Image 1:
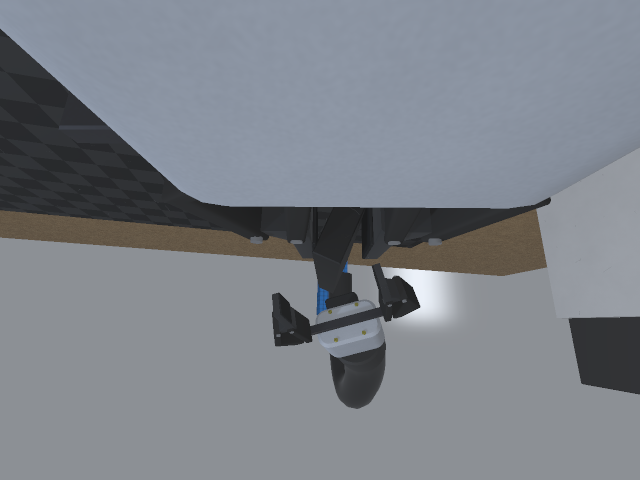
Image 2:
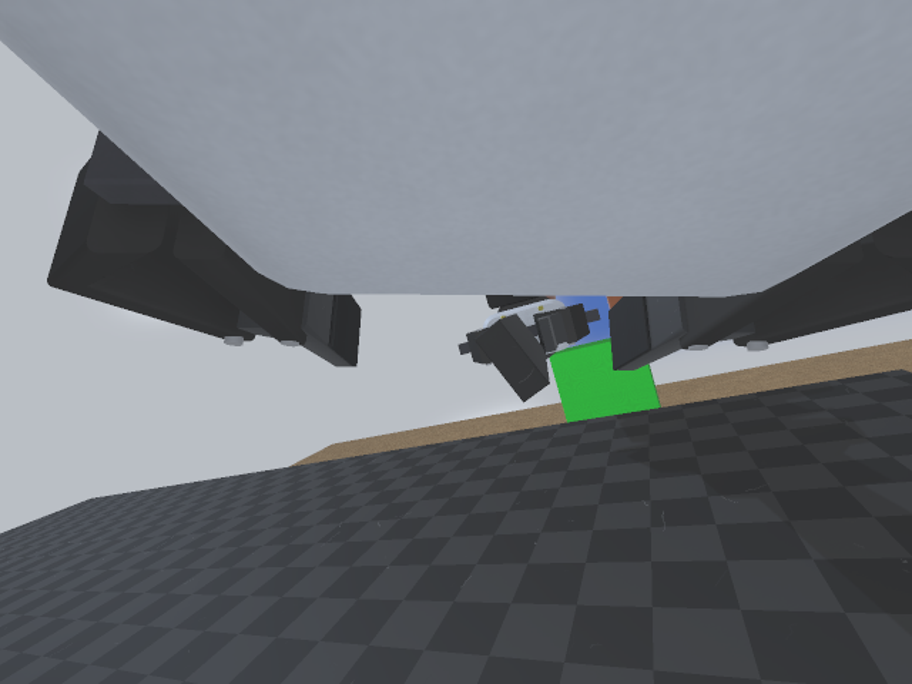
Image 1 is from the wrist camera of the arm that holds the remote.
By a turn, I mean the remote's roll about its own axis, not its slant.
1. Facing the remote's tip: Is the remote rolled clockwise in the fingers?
no
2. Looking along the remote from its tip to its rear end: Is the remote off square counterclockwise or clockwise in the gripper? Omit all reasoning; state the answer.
counterclockwise
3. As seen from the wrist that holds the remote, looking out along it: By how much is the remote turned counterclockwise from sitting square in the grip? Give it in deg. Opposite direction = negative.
-24
